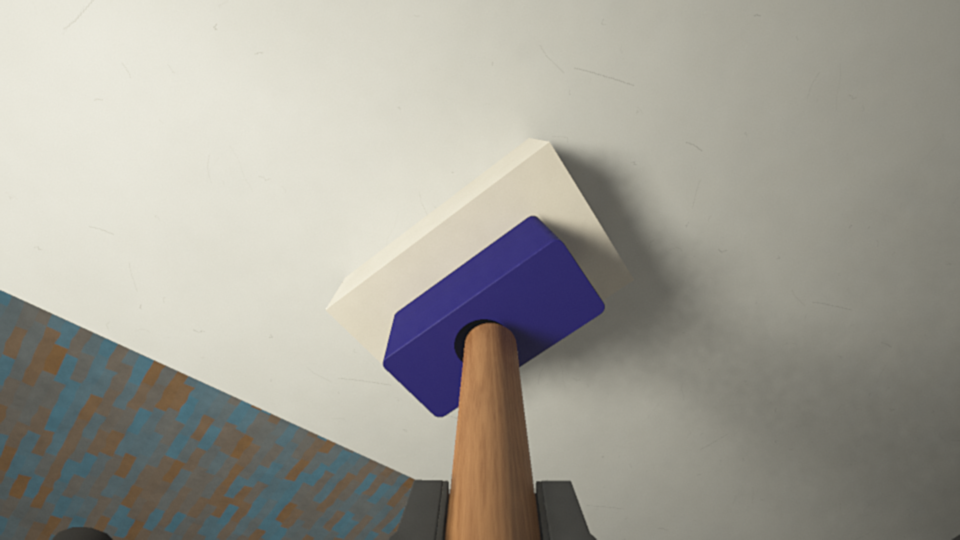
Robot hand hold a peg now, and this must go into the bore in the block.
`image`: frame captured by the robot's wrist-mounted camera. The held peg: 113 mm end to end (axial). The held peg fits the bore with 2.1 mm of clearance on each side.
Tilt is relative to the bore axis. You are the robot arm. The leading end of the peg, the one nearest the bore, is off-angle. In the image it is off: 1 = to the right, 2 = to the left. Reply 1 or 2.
1
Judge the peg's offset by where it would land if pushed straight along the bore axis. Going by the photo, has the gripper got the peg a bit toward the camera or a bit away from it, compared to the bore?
A bit toward the camera, 1.3 mm.
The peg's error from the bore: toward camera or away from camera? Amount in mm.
Toward camera, 1.3 mm.
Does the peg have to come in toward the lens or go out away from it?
out
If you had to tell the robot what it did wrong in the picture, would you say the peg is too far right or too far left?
I'd say it's too far right.
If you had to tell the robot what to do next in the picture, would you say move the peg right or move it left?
I'd say move it left.
